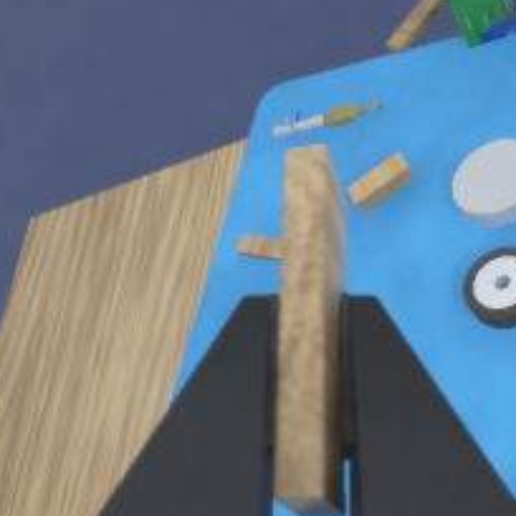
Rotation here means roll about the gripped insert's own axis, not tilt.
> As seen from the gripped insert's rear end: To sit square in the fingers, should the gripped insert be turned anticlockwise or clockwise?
clockwise
